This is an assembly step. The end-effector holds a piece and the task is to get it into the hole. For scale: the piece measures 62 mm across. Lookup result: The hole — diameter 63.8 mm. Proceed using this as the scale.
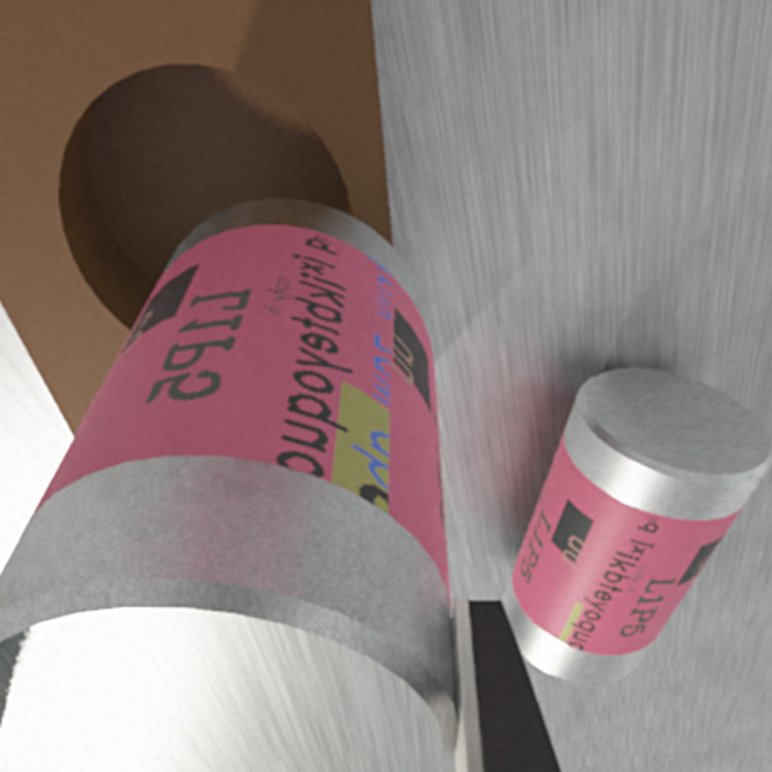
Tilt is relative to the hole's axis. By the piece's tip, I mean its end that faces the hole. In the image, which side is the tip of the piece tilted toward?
Right

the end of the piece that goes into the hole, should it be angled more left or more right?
left

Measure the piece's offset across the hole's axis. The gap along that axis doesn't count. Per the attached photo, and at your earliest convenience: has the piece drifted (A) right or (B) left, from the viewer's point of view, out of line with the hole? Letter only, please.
A

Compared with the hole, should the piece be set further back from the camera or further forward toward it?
Further forward

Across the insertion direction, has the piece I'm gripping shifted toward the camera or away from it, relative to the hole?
It has shifted away from the camera.

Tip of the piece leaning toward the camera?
Yes

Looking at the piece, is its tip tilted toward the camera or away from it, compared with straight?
toward

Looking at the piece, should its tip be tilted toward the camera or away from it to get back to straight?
away
